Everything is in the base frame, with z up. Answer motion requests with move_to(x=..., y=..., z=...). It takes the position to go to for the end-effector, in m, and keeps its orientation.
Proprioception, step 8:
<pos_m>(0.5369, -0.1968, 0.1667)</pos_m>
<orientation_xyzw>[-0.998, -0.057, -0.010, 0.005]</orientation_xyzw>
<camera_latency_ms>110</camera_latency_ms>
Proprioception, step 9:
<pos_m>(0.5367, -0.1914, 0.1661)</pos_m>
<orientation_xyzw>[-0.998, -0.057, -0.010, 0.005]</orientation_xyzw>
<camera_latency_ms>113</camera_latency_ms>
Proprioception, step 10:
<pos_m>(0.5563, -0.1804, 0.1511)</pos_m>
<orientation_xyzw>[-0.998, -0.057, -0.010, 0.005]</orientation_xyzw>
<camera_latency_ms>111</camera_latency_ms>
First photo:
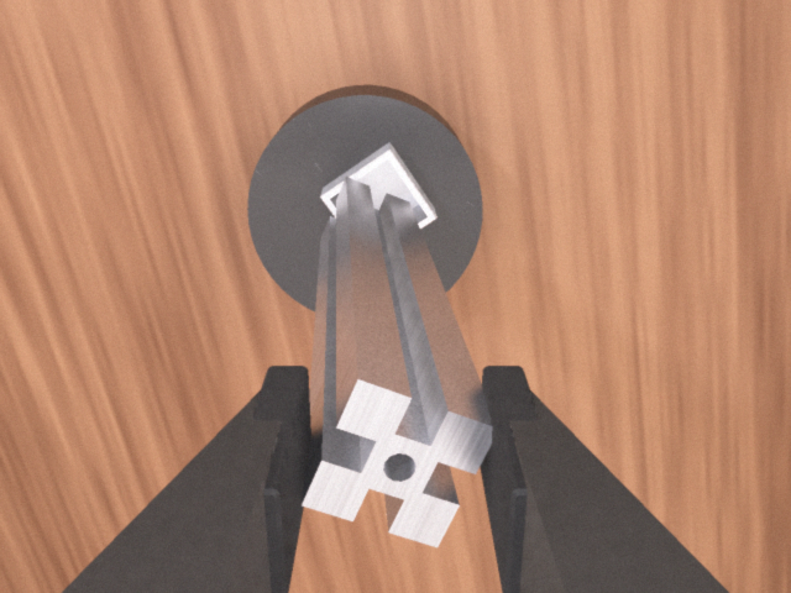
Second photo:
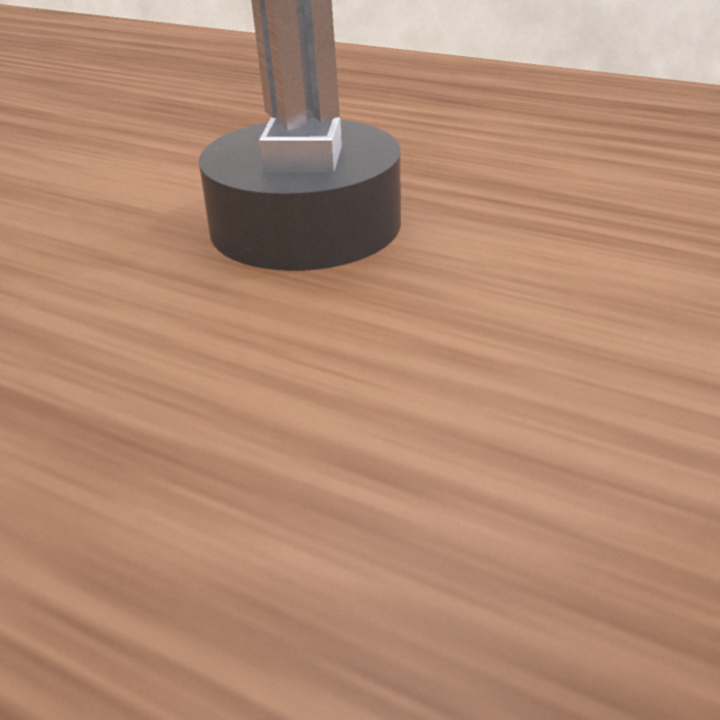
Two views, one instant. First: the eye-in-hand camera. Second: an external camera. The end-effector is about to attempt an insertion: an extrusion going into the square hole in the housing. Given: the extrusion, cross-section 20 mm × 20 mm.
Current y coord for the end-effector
-0.1804 m
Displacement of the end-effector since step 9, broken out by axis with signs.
(0.0196, 0.0110, -0.0150)
